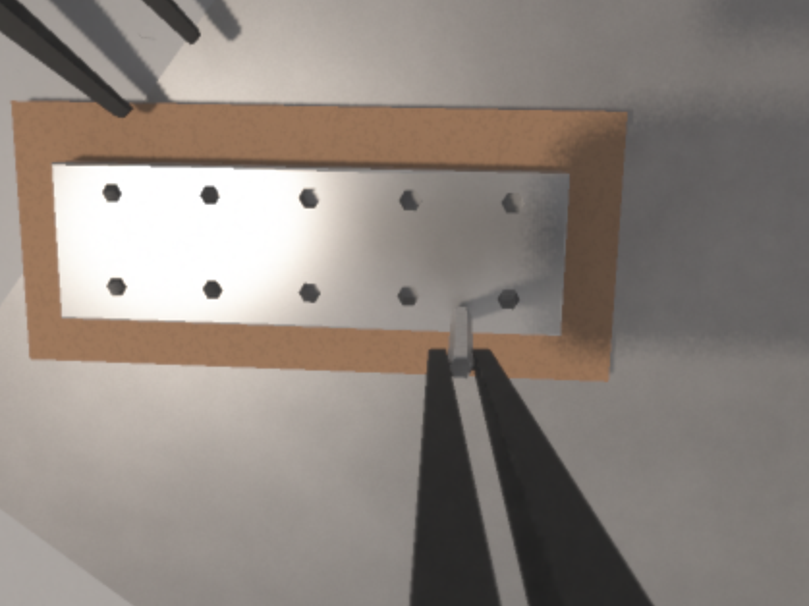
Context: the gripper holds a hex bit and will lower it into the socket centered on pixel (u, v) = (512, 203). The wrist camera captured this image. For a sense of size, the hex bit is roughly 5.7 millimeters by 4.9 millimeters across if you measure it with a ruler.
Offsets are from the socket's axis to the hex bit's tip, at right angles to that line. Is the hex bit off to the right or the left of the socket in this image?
The left
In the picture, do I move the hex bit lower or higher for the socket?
Move it higher in the picture.
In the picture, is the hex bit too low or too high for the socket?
It's too low in the picture.
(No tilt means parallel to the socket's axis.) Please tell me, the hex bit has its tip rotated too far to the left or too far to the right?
Too far to the right.
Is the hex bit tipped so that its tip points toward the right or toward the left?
Its tip points toward the right.
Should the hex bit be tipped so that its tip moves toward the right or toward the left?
Its tip should move toward the left.
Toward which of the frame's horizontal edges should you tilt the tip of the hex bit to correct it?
Toward the top edge
